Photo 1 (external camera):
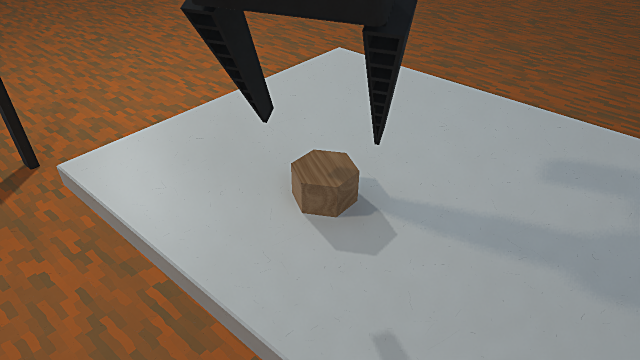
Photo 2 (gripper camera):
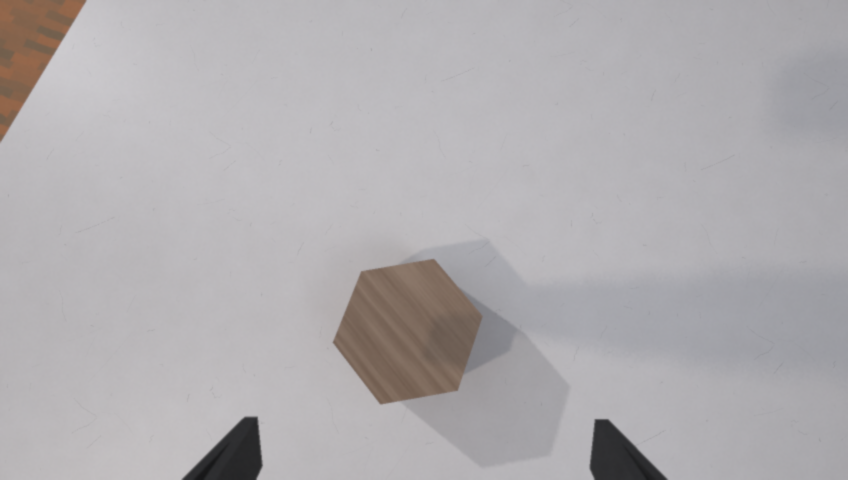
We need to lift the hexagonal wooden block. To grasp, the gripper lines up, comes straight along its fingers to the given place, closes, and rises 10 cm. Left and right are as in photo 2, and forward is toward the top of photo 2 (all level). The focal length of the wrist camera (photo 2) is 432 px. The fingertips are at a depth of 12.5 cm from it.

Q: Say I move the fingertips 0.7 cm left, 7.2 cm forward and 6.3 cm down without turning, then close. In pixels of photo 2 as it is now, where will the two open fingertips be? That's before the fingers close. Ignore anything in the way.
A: (306, 239) and (513, 240)

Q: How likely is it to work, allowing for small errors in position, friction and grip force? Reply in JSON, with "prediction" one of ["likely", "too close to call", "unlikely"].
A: {"prediction": "unlikely"}

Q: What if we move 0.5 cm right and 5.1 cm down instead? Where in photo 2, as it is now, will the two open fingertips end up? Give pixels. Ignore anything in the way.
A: (319, 408) and (556, 410)

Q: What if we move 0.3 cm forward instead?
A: (261, 432) and (591, 434)
